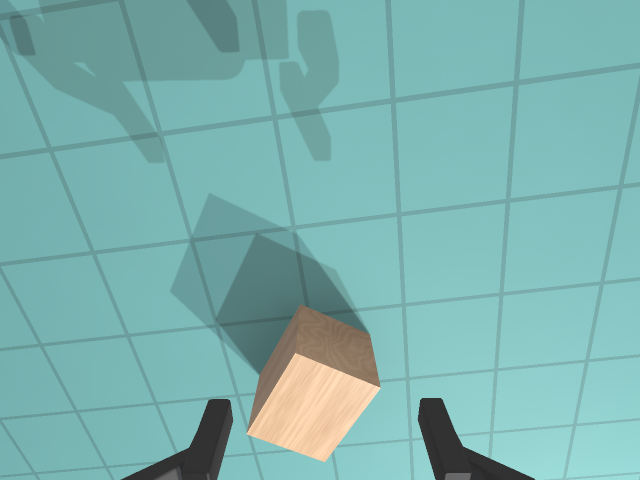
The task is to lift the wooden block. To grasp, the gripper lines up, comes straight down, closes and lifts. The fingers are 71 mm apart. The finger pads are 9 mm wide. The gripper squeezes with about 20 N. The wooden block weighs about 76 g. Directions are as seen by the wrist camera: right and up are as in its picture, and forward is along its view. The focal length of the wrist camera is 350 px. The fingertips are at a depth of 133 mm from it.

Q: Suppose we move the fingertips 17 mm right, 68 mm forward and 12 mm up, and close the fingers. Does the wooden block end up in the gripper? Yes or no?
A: No
